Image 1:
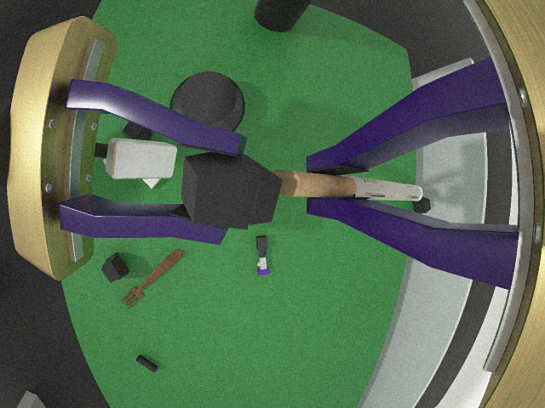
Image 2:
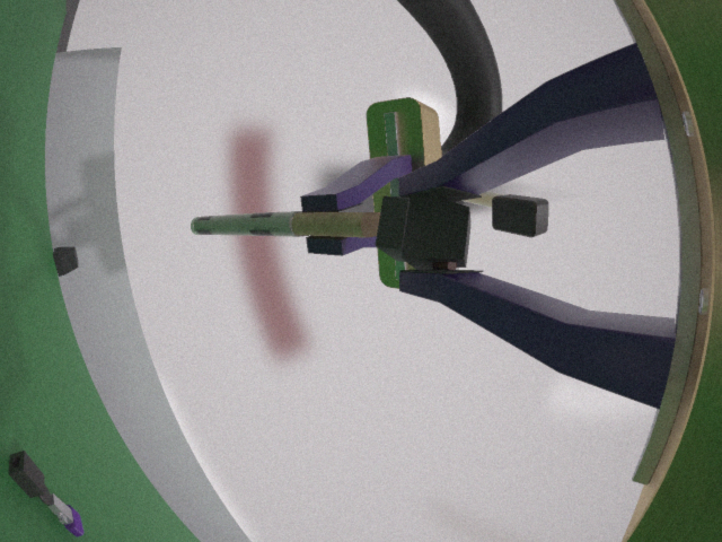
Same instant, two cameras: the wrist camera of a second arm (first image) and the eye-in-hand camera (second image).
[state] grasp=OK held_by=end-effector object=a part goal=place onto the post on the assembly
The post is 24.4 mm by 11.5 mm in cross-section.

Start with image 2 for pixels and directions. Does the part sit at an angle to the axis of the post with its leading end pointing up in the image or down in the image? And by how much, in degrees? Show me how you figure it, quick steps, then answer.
Leading end at (391, 231)
30 mm back along its center line: (460, 238)
If it were straight, that would be at (460, 235)
The difference has a component of 3.4 px down in the image
At about 2.49 px/mm, that's 3.4 / 2.49 = 1.4 mm
Its back end leans asin(1.4 / 30) = 3° that way, so its leading end points up in the image
Final answer: Up, 3°

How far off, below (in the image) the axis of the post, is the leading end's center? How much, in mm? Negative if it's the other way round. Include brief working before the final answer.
Leading end at (391, 231), post at (373, 224)
Gap along the axis ≈ 11.1 mm
Pushed straight on, it lands at (368, 230)
Its miss has a component of 6.4 px down in the image
Scale that way ≈ 2.19 px/mm
Offset = 6.4 / 2.19 = 2.9 mm
Final answer: 2.9

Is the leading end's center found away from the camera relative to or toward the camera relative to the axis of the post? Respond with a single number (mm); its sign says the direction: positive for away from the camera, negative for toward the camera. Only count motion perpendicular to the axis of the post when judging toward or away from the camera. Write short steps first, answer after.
Image 2: leading end at (391, 231), post at (373, 224)
Image 1: leading end at (257, 185), post at (283, 182)
Let g be the gap along the axis, d the offset away from image 2's camera, and s the offset downward in image 2
s ≈ 2.9 mm
In image 2 it looks 7.7 mm out along the axis: 0.9 g + 0.44 d - 0.01 s = 7.7
In image 1 it looks 12.2 mm out along the axis: 0.83 g - 0.56 d + 0.07 s = 12.2
Solving: g = 11.1 mm, d = -5.0 mm
Final answer: -5.0

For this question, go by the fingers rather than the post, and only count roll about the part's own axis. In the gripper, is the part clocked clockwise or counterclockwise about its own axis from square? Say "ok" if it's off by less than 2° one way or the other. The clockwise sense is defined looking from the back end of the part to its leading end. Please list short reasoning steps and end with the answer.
Across its leading end, its midline runs from (387, 254) to (394, 209)
Square in the fingers, that would run from (388, 255) to (393, 207)
So it's rolled about 10° clockwise
Final answer: Clockwise

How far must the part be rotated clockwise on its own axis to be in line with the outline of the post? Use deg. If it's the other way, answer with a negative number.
-18

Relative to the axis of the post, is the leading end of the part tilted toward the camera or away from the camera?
Toward

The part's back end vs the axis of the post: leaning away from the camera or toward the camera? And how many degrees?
Away, 5°
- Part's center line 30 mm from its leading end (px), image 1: (195, 188)
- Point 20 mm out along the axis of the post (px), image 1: (245, 180)
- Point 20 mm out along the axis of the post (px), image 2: (414, 225)
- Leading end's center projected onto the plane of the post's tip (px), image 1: (277, 186)
